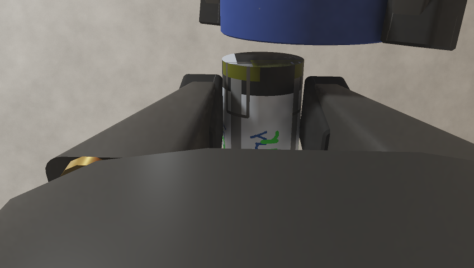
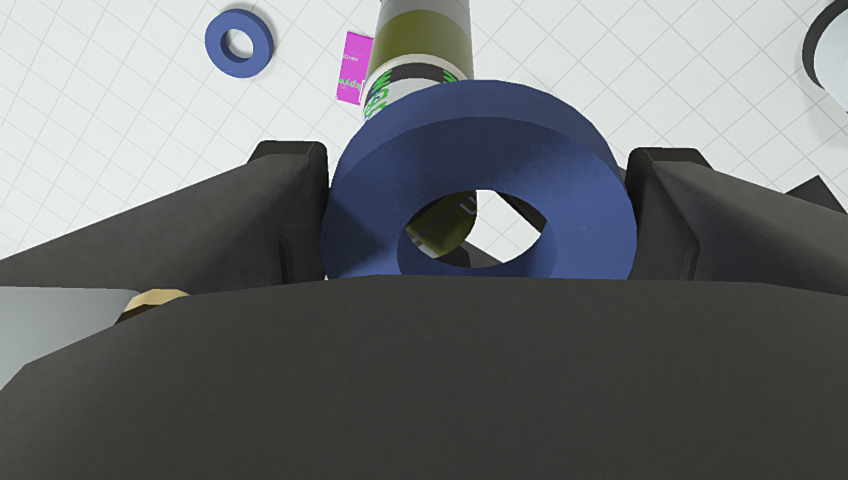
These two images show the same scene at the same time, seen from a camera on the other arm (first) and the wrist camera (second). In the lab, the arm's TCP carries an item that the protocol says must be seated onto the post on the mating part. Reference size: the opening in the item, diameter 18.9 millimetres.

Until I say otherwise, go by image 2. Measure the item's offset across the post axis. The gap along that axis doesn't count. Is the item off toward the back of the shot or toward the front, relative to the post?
Toward the front
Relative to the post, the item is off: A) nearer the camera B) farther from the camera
A
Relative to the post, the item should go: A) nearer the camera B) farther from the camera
B
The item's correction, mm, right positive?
-8 mm
